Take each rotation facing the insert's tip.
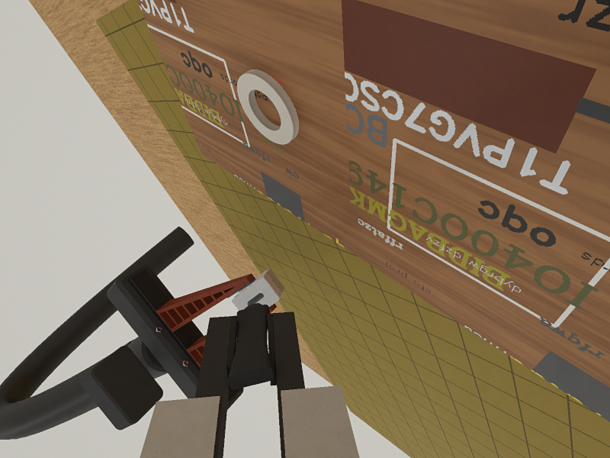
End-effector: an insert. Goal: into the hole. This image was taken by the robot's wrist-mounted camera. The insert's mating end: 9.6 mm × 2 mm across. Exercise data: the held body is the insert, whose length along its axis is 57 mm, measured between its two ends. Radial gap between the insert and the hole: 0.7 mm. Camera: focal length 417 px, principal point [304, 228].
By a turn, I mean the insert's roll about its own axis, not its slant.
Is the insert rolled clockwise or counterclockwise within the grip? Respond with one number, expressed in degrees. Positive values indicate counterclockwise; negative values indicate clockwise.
-10
